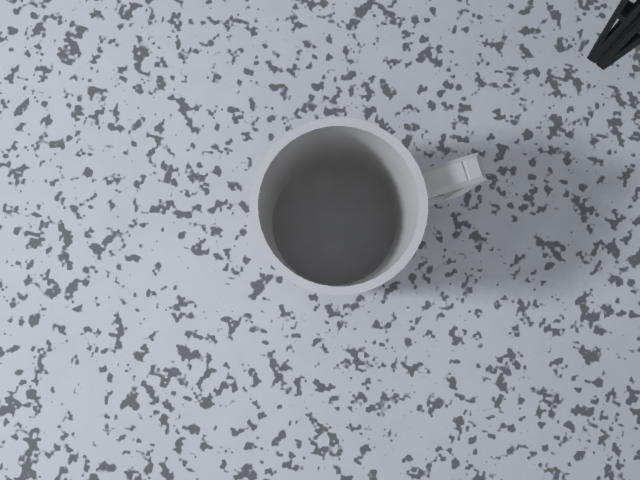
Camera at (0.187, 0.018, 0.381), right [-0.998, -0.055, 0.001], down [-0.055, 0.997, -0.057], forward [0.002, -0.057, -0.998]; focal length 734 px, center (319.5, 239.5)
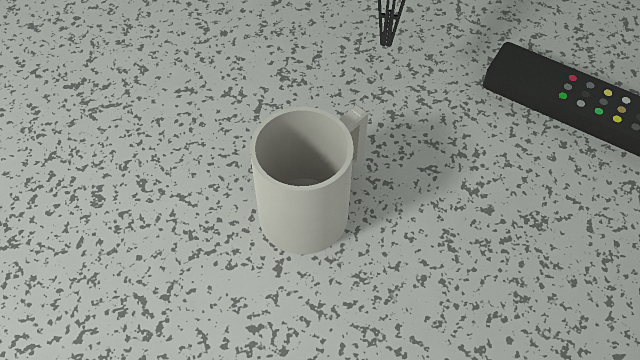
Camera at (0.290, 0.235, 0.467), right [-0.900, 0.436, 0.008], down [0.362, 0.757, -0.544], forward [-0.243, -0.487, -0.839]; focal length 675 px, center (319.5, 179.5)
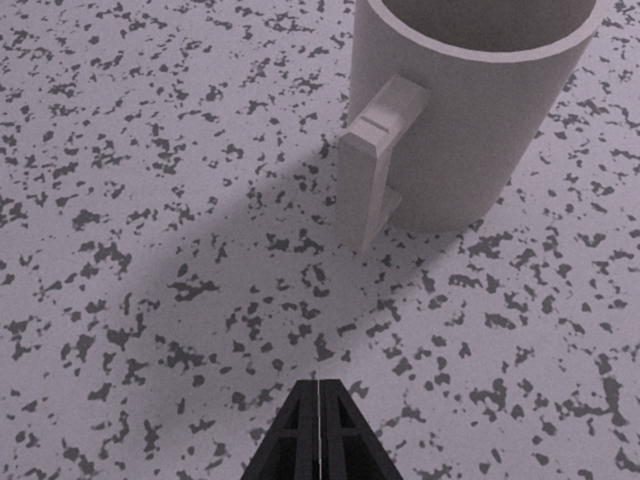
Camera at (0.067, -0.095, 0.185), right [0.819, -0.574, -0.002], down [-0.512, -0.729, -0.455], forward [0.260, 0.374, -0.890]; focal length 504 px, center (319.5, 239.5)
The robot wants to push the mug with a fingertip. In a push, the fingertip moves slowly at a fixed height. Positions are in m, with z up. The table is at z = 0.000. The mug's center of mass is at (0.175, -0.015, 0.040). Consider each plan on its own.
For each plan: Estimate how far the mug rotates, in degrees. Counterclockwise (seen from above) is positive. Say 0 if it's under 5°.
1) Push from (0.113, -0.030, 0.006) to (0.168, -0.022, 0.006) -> 16
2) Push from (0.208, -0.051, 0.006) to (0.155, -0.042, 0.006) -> -22
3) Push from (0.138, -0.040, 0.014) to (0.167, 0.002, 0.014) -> -39
